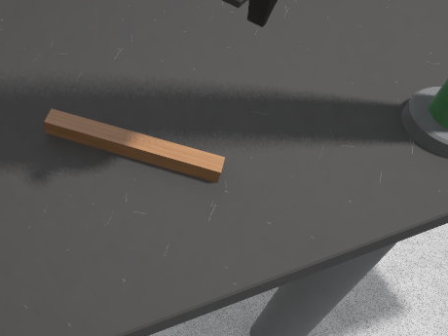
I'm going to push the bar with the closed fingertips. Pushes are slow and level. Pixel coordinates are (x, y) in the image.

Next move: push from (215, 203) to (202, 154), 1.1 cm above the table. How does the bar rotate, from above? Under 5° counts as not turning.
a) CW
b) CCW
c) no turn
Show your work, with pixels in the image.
In the image, it goes mostly up.
The center of mass is at (131, 144).
The push's line passes right of the center of mass.
Pushing up, right of the center of mass, turns it counterclockwise.
Answer: b
